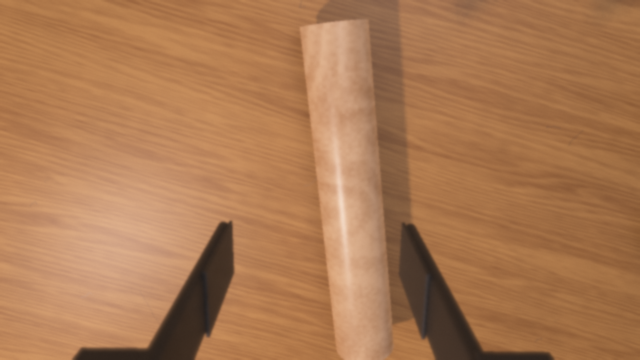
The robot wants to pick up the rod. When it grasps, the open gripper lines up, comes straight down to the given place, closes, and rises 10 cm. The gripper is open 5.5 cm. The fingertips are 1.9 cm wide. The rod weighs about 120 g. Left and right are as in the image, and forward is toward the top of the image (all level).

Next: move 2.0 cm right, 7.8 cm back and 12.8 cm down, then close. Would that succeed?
Yes

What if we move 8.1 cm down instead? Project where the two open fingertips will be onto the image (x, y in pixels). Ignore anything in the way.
(261, 181) and (373, 183)

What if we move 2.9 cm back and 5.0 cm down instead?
(256, 263) and (380, 264)

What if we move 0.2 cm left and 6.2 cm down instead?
(252, 192) and (373, 194)

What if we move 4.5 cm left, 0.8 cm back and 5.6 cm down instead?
(154, 214) and (277, 215)

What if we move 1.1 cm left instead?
(201, 246) and (368, 248)

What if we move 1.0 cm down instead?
(238, 235) and (395, 237)

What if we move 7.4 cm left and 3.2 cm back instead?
(25, 333) and (183, 335)

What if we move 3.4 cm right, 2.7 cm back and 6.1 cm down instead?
(332, 248) and (449, 249)
